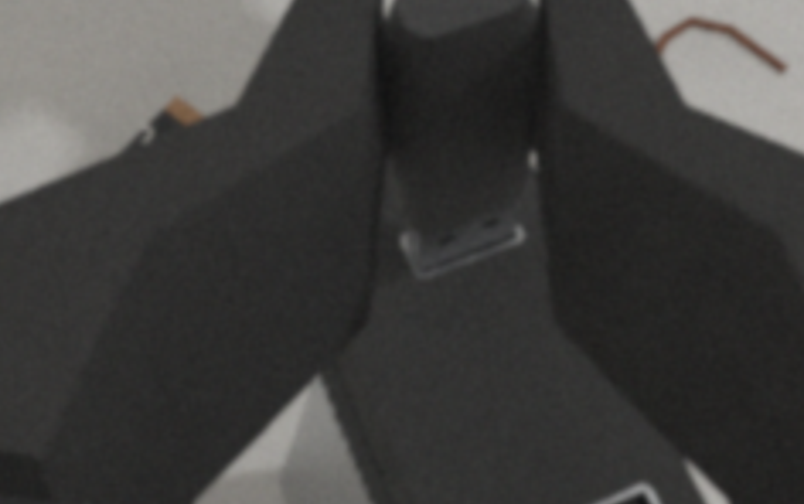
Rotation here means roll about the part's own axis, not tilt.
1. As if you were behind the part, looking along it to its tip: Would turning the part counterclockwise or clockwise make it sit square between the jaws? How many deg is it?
23° clockwise
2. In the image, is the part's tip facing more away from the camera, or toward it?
Away
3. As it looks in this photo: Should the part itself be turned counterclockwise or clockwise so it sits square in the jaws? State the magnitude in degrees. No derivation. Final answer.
23° clockwise
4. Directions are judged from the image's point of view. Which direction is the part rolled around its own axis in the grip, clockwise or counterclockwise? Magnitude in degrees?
23° counterclockwise
